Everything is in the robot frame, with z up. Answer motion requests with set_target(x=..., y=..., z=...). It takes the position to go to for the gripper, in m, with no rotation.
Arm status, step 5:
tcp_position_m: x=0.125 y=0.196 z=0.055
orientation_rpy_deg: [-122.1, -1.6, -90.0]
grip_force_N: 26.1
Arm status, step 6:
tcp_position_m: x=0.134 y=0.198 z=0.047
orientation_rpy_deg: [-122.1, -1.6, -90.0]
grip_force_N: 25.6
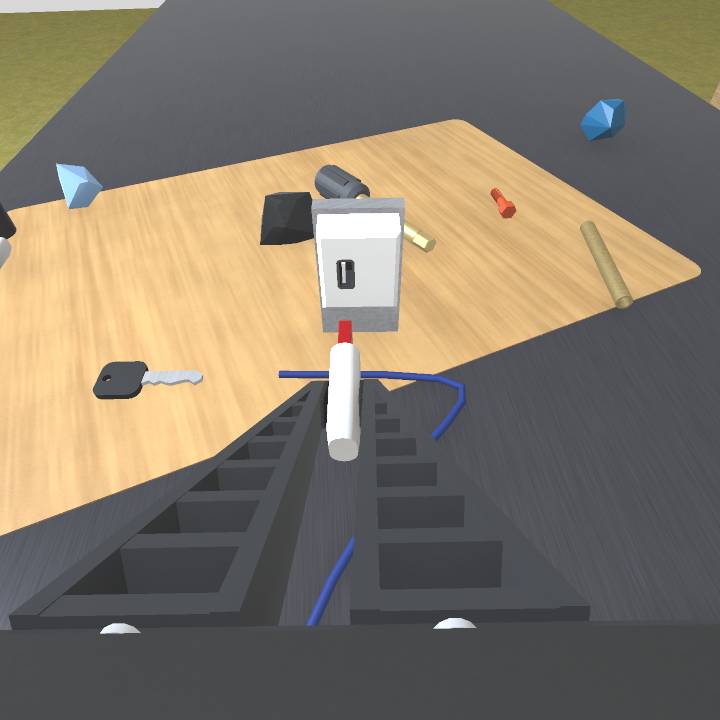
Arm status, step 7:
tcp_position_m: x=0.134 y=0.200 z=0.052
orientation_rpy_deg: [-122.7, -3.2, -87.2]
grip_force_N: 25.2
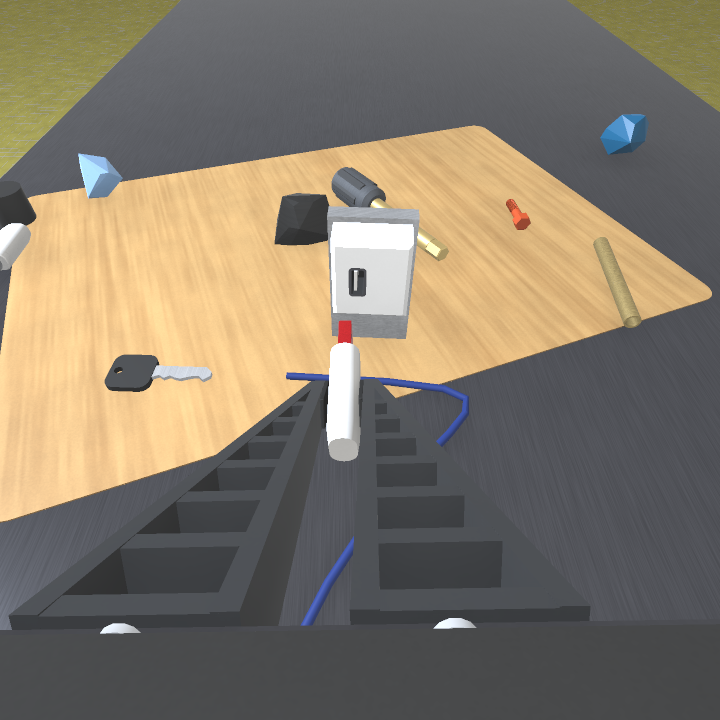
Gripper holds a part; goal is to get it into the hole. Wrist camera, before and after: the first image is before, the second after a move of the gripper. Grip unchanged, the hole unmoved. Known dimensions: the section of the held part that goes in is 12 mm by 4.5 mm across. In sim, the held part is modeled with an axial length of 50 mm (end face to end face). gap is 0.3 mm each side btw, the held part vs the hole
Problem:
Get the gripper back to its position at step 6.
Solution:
set_target(x=0.134, y=0.198, z=0.047)
